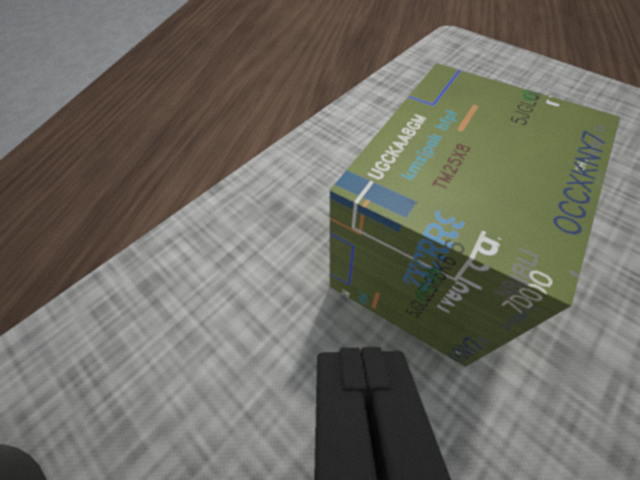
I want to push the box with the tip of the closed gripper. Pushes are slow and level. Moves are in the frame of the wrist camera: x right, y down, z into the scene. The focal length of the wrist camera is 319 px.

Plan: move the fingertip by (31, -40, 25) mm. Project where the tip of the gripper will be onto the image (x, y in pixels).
(430, 249)

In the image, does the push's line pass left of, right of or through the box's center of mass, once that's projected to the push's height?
Through it

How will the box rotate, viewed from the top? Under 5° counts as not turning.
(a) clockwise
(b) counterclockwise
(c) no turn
c
